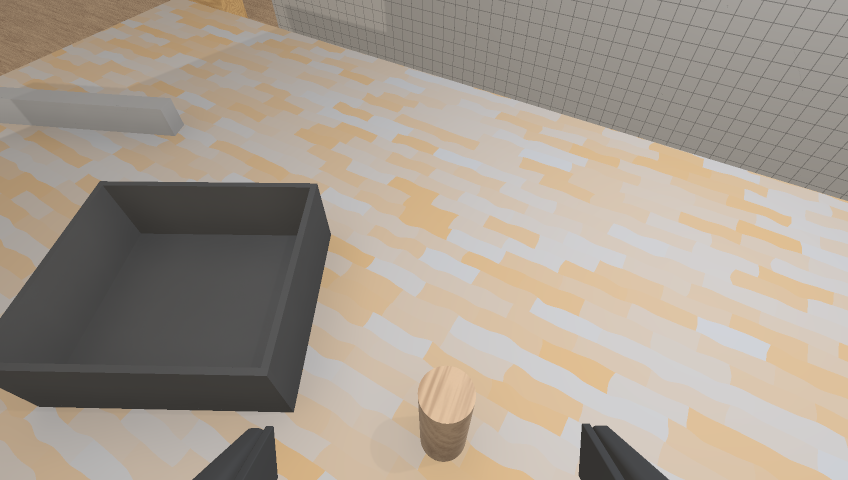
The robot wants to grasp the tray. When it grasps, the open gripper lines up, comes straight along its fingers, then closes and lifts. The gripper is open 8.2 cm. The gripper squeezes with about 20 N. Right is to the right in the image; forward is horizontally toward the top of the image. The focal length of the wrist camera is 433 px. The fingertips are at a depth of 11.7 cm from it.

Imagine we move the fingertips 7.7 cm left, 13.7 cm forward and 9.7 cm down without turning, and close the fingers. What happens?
It's held firmly, and lifts cleanly.

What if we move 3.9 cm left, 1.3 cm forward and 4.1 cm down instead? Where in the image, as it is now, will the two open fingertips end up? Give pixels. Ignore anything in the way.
[207, 442] and [433, 440]

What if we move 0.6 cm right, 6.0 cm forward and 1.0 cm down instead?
[334, 285] and [552, 283]

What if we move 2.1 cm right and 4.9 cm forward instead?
[369, 297] and [610, 294]

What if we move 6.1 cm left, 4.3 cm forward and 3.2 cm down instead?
[165, 354] and [374, 352]

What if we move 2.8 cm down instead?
[300, 473] and [556, 471]

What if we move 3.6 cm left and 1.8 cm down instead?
[175, 467] and [445, 465]
